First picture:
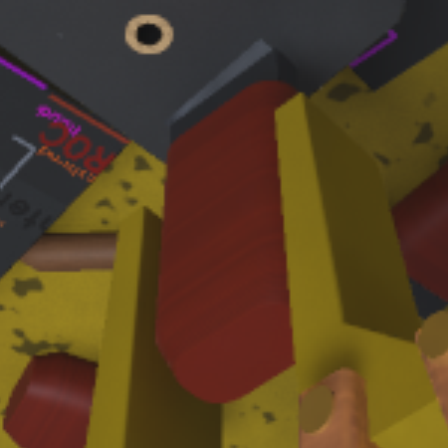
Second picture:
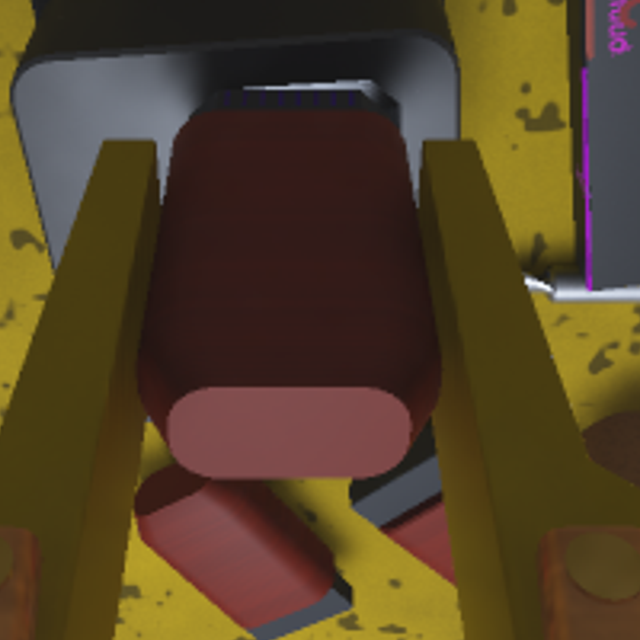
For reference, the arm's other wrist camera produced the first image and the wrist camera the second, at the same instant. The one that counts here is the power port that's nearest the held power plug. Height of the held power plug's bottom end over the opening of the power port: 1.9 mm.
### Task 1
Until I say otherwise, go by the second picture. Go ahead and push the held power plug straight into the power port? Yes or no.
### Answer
No. Roll the held power plug 4° counterclockwise, as seen from its tail end. Move the held power plug 1.5 mm right and 0.7 mm away from the camera. Then slide it straight in.
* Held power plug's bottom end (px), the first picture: x=239, y=101
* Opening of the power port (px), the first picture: x=230, y=96
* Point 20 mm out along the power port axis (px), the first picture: x=231, y=179
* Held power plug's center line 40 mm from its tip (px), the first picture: x=245, y=293
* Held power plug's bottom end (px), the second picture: x=289, y=120
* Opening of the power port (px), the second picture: x=301, y=117
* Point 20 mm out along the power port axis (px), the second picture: x=303, y=214
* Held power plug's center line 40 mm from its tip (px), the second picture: x=289, y=353
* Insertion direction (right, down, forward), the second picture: [0.00, -0.55, 0.84]
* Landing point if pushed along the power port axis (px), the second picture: x=289, y=112
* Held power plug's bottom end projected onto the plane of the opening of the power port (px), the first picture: x=239, y=93
